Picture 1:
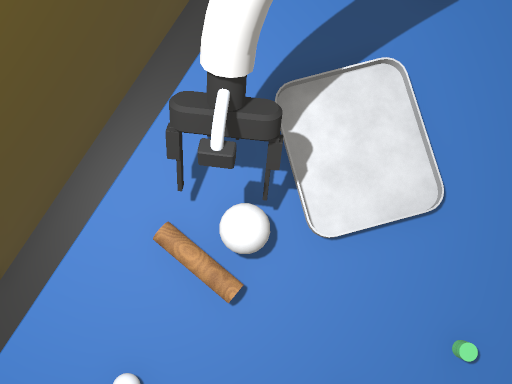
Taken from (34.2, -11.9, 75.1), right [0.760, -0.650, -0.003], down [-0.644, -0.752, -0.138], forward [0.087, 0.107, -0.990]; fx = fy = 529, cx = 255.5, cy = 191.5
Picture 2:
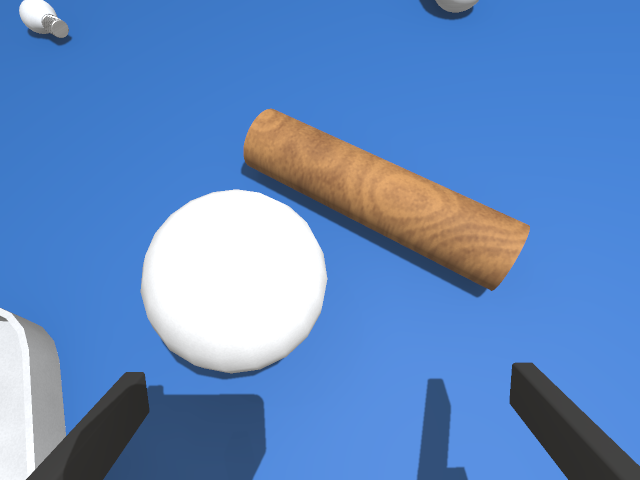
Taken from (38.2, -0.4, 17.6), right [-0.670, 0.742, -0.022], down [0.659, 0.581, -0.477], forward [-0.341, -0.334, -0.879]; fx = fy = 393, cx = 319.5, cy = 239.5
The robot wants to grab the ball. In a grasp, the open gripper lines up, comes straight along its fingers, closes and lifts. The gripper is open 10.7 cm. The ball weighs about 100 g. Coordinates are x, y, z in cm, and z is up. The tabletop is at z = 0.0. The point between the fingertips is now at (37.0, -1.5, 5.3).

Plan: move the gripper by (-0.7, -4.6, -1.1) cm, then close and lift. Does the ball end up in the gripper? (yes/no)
yes

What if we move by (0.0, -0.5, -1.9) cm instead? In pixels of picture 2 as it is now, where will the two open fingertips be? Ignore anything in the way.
(162, 390) and (475, 382)

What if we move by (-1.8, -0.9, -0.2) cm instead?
(179, 328) and (509, 319)
